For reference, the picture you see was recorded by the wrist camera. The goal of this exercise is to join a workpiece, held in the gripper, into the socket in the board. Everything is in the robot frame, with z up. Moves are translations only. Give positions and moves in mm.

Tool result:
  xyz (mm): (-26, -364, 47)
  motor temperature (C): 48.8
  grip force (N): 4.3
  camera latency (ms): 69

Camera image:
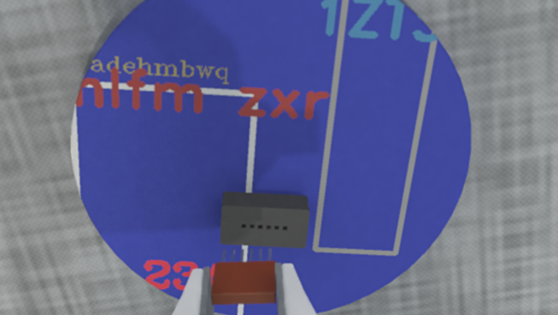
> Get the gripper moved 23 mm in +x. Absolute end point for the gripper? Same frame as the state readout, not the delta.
(-3, -364, 47)
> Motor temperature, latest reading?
48.8 C
